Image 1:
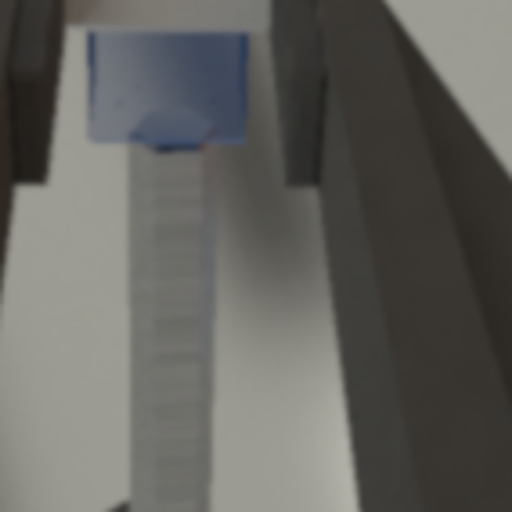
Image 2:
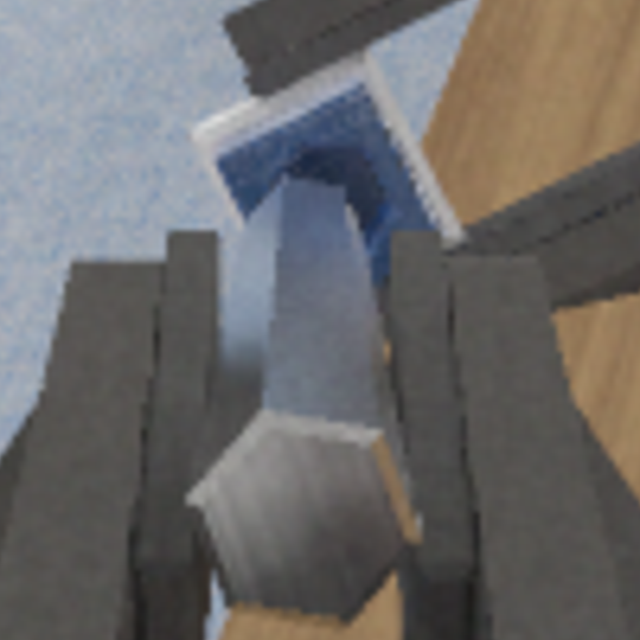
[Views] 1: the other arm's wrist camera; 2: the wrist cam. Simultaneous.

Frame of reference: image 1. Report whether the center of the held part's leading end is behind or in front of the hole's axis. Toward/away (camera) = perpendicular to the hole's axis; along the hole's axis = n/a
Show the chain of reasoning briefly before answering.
Tip at [173, 126], hole at [167, 111]
Gap along the axis ≈ 2.9 mm
Pushed straight in, it lands at [173, 98]
Its miss has a component of 12.8 px away from the viewer
Scale that way ≈ 5.83 px/mm
Offset = 12.8 / 5.83 = 2.2 mm
Answer: Behind

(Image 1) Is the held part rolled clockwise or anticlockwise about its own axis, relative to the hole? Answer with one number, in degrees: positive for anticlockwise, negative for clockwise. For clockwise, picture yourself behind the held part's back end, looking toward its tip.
-7

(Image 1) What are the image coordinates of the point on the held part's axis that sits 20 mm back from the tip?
[172, 313]

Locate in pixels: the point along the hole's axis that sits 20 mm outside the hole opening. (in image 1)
[166, 303]

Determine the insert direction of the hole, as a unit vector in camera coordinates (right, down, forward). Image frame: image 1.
[0.00, -0.92, -0.40]

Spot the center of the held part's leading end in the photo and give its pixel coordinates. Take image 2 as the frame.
[304, 232]

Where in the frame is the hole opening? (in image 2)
[329, 205]

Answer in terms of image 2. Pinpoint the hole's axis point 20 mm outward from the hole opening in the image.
[333, 240]

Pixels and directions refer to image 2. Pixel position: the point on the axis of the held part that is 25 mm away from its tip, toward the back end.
[304, 283]

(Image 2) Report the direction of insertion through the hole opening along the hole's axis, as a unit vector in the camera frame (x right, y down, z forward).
[0.02, -0.15, 0.99]

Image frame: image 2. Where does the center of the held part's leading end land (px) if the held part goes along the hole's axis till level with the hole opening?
[304, 227]
